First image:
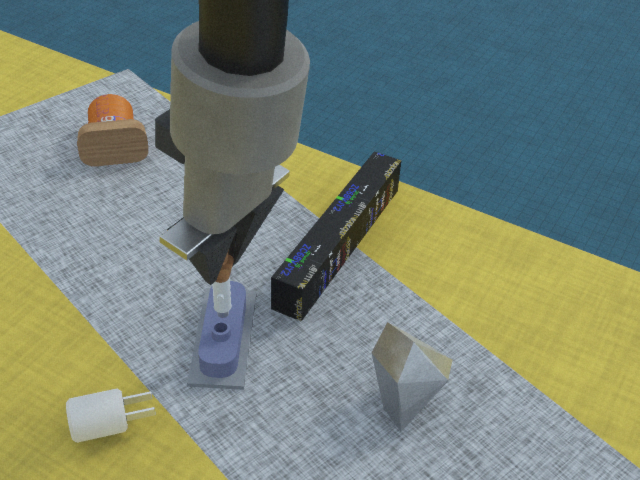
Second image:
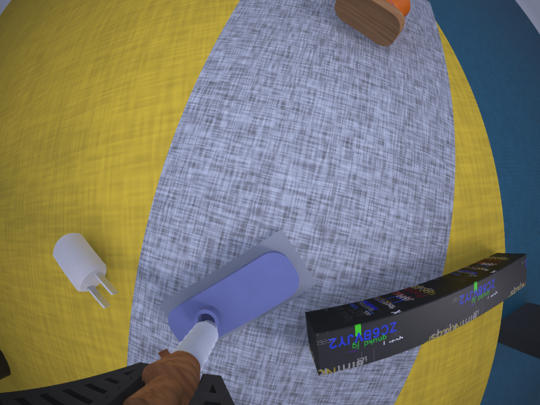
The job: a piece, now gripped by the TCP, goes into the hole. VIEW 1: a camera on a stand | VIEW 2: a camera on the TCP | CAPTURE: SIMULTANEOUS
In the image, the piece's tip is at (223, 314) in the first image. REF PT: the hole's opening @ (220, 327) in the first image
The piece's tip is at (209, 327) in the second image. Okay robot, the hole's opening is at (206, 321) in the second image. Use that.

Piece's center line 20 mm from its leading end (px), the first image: (221, 292)
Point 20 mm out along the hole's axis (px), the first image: (219, 306)
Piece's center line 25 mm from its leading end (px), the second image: (193, 352)
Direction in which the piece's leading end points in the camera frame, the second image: [0.00, 0.13, 0.99]
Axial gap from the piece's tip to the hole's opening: 9.4 mm
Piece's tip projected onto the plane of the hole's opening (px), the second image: (213, 320)
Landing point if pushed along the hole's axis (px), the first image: (223, 323)

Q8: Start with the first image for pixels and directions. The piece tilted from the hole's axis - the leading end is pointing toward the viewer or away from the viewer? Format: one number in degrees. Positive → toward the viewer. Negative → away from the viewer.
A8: 0

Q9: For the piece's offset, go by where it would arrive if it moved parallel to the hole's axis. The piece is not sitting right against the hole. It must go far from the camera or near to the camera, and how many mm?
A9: Near to the camera, by 3.4 mm.

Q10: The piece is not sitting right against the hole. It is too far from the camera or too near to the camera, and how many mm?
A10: Too far from the camera, by 3.4 mm.

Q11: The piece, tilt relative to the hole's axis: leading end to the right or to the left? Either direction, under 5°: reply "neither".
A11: neither
